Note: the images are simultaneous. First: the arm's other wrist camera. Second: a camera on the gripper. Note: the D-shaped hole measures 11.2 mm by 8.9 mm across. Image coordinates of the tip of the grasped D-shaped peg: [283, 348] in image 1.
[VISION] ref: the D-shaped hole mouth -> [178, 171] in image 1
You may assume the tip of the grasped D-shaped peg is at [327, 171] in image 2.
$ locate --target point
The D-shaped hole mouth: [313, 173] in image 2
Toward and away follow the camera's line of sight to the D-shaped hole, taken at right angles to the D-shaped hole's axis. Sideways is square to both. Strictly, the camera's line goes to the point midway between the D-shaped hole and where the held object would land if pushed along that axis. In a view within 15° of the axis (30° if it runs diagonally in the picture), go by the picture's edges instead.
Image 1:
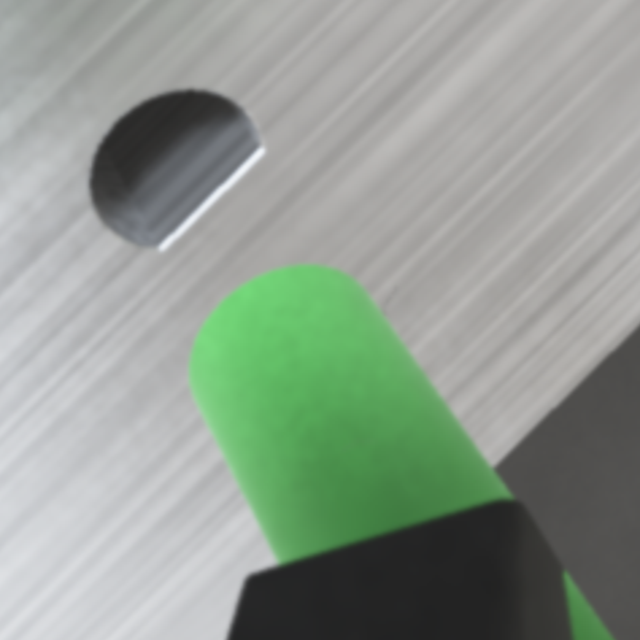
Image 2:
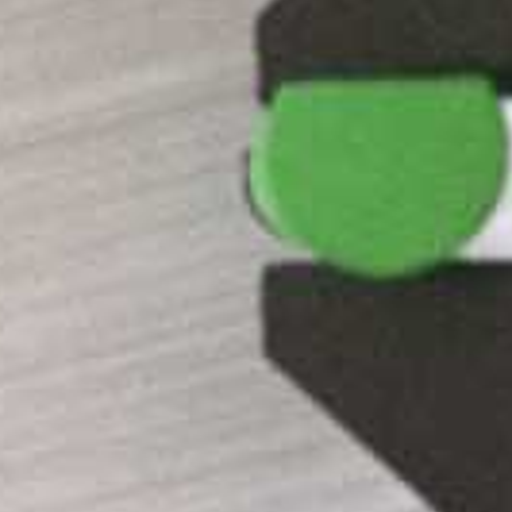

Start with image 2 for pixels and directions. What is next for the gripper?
Turn the grasped D-shaped peg 13 degrees counterclockwise, as seen from its rear end. Then slide it straight in.
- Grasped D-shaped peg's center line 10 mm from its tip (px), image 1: [353, 463]
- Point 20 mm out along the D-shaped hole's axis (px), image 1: [287, 351]
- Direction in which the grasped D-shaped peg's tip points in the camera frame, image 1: [-0.39, -0.39, 0.84]
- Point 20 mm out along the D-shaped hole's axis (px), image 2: [326, 169]
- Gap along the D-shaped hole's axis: 20 mm
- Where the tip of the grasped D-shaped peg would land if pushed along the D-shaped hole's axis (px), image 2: [314, 175]
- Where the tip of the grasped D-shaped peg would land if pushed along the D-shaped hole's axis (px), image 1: [175, 170]
